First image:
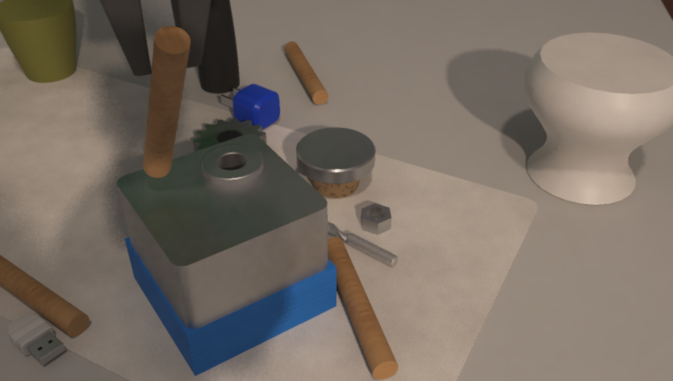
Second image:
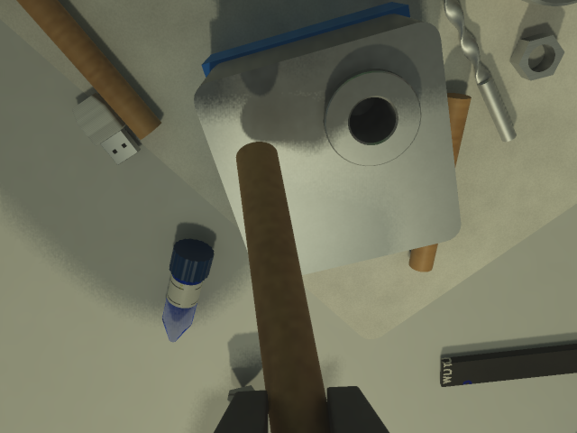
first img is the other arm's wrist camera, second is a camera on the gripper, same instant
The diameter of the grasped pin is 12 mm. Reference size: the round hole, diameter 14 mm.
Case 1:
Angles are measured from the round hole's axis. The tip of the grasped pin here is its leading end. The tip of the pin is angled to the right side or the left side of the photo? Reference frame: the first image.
It is angled to the left side.
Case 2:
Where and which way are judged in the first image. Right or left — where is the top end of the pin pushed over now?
It is pushed over to the right.
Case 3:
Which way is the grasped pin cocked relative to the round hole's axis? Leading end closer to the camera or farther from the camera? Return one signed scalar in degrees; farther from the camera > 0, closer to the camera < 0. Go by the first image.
27
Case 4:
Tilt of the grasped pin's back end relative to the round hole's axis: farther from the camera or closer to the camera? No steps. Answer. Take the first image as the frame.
Closer
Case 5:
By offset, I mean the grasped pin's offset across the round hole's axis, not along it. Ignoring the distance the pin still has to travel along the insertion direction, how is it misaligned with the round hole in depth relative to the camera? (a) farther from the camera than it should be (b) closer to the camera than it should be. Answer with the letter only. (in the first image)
b
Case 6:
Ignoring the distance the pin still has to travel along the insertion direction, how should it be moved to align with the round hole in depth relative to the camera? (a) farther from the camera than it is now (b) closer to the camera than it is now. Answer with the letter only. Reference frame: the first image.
a
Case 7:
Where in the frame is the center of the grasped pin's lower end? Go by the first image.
[157, 166]
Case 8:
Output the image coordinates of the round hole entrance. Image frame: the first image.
[232, 161]
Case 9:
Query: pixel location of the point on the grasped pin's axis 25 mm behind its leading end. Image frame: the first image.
[160, 136]
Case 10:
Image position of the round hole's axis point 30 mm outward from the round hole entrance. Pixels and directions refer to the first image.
[226, 105]
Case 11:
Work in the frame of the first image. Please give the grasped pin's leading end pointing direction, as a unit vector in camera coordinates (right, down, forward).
[-0.28, 0.47, 0.84]
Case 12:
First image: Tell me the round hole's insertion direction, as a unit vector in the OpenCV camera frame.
[0.00, 0.80, 0.60]
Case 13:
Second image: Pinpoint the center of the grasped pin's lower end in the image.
[256, 156]
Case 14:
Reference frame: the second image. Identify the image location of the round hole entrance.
[373, 121]
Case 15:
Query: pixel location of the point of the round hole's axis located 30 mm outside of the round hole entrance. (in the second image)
[396, 154]
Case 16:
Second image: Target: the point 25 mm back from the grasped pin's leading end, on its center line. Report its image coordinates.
[268, 228]
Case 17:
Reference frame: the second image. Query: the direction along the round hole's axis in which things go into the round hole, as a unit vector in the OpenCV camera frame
[-0.02, -0.46, 0.89]
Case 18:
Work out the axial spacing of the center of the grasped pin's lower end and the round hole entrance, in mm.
10
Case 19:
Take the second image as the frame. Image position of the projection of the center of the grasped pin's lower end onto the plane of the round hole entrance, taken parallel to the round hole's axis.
[258, 145]
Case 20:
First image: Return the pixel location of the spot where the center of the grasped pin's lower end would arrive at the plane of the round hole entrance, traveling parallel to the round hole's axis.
[160, 183]
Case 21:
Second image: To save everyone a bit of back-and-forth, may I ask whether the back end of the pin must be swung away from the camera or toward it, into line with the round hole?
Toward
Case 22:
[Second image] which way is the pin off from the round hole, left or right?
left
